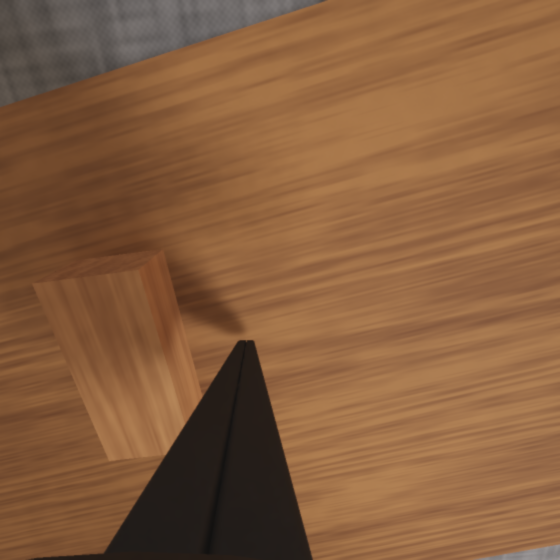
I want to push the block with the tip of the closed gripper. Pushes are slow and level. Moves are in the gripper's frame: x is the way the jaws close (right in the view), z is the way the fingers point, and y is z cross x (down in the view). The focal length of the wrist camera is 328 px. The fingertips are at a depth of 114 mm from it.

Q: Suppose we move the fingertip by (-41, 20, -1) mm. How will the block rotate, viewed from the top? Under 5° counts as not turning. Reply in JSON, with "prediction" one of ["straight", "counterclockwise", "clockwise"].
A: {"prediction": "clockwise"}
